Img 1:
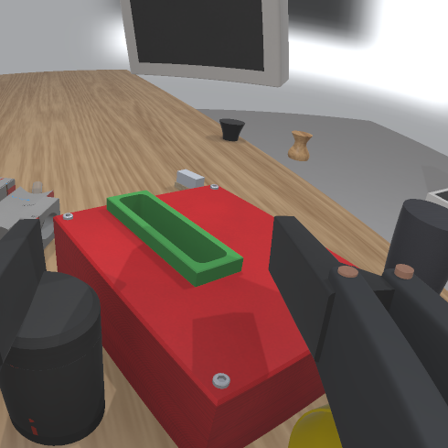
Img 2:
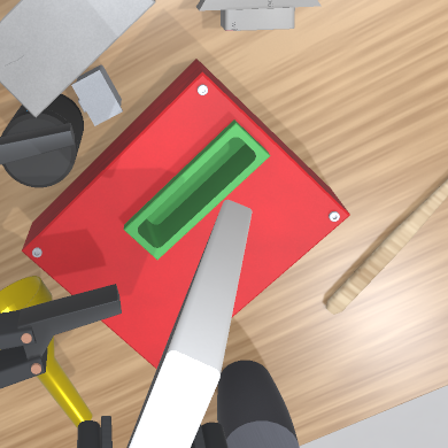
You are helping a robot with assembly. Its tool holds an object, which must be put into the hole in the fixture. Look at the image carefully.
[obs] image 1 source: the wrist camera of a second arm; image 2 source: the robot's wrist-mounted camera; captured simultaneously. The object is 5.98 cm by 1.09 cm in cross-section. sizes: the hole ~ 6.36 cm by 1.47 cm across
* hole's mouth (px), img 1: (167, 223)
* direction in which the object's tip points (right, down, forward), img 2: [0.26, -0.14, 0.96]

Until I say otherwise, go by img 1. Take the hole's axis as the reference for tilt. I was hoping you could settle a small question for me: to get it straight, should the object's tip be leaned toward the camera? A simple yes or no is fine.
Yes

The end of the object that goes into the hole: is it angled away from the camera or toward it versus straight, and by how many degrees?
Away from the camera, 10°
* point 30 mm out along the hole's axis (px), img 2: (200, 219)
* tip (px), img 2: (209, 276)
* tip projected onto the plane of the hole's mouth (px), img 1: (191, 226)
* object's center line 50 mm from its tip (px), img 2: (192, 329)
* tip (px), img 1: (204, 74)

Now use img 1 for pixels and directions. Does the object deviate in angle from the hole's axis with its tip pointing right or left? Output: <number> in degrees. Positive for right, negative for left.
9
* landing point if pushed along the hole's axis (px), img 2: (197, 214)
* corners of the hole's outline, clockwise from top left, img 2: (134, 230), (235, 133), (259, 156), (157, 250)

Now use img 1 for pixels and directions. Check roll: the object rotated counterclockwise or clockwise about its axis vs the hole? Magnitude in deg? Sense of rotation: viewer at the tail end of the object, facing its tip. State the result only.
counterclockwise, 25 deg
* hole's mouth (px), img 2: (195, 193)
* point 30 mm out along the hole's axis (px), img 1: (172, 153)
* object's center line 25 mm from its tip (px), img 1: (199, 6)

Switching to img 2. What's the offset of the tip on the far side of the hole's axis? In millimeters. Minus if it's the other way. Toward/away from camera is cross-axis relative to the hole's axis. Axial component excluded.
9.9
